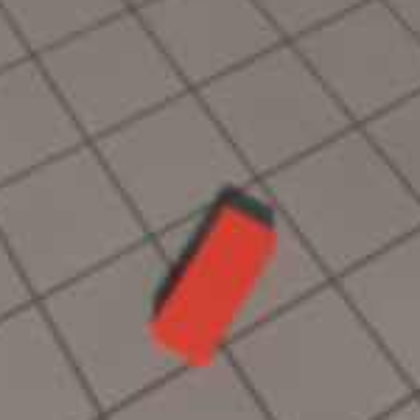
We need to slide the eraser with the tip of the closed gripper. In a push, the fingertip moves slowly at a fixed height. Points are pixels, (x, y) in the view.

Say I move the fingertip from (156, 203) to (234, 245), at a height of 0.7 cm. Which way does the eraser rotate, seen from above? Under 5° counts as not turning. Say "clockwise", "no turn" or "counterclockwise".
clockwise
